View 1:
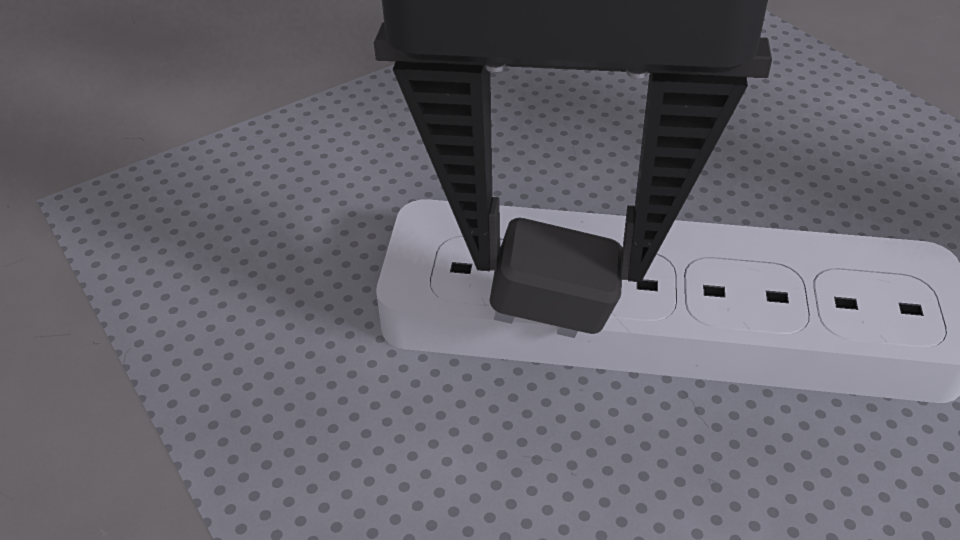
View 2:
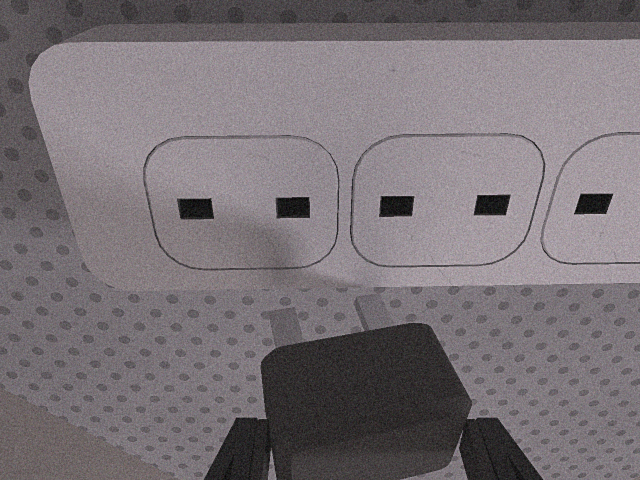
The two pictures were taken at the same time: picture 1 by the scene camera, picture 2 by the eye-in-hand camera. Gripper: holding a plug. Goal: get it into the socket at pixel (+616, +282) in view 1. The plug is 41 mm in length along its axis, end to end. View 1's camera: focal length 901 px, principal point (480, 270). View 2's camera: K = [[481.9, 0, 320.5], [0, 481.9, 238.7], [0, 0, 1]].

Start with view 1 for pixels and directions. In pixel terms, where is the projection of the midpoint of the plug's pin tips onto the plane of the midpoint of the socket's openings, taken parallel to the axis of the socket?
(534, 330)
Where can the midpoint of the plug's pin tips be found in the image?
(534, 325)
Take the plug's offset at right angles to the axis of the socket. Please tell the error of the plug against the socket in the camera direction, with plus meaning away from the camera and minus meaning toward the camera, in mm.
-27.0 mm
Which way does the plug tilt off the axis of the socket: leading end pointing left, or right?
left
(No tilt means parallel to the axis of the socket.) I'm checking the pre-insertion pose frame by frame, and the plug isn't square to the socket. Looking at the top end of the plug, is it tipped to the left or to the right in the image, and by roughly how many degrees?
To the right, about 12°
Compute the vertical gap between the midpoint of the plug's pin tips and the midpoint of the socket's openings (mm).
3.2 mm
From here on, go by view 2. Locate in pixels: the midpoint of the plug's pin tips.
(325, 305)
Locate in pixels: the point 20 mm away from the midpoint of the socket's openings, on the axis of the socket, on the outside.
(469, 255)
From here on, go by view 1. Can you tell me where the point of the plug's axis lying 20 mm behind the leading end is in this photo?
(549, 292)
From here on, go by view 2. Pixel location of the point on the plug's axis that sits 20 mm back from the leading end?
(347, 370)
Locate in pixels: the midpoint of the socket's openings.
(444, 205)
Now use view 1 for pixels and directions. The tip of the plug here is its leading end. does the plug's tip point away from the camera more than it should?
yes
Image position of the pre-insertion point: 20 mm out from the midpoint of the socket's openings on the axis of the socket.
(622, 242)
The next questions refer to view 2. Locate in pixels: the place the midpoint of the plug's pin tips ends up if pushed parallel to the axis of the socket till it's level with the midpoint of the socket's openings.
(324, 297)
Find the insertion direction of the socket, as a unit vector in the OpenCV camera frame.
[-0.03, -0.54, 0.84]
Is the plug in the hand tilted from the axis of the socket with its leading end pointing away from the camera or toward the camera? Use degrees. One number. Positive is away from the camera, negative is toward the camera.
-9
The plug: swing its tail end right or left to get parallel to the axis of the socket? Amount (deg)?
left, 10 deg
